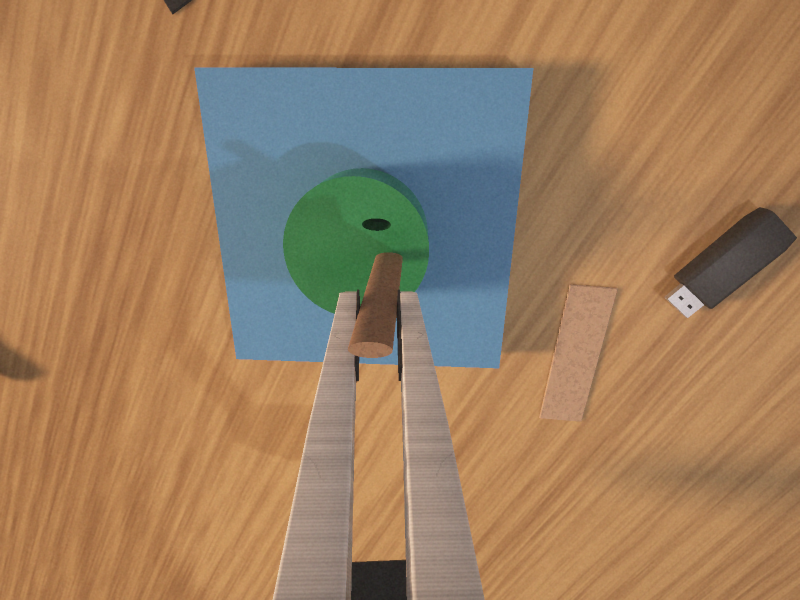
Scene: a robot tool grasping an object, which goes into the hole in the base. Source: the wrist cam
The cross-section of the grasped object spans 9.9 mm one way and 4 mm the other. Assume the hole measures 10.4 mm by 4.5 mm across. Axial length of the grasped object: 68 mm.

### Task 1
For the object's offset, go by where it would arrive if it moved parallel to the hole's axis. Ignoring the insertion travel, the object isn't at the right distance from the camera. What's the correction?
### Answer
Bring it closer to the camera.
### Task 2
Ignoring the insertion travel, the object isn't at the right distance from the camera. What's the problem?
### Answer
It's too far from the camera.
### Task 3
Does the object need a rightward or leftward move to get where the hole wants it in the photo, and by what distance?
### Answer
Leftward, 7.6 mm
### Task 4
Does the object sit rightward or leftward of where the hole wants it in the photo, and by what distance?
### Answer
Rightward, 7.6 mm
